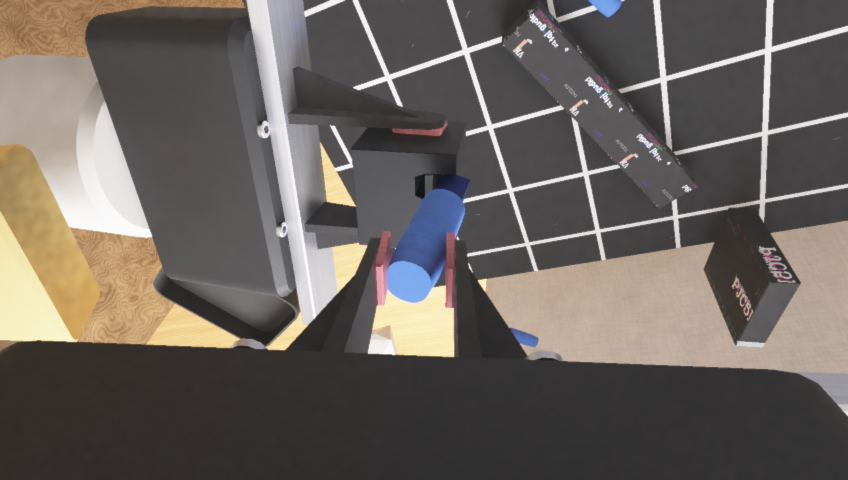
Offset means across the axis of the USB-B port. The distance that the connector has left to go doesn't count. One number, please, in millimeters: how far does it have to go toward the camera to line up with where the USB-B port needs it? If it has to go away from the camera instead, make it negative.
-2.8 mm
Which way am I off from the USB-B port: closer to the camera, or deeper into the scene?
Closer to the camera.
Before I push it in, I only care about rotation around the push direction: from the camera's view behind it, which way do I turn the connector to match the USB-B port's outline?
Counterclockwise
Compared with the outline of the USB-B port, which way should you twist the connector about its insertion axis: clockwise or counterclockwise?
Twist it counterclockwise.
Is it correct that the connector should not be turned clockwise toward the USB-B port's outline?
Yes
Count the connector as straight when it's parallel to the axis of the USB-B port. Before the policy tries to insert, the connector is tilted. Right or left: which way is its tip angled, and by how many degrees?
Right, 6 degrees
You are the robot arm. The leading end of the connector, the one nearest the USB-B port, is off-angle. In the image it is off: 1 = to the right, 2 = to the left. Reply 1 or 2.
1
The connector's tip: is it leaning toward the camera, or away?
toward
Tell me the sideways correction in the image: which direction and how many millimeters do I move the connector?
Left, 6.7 mm
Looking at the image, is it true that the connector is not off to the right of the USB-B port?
No
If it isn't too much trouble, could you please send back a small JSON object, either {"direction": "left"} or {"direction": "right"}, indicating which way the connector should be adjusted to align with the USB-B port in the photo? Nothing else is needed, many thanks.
{"direction": "left"}
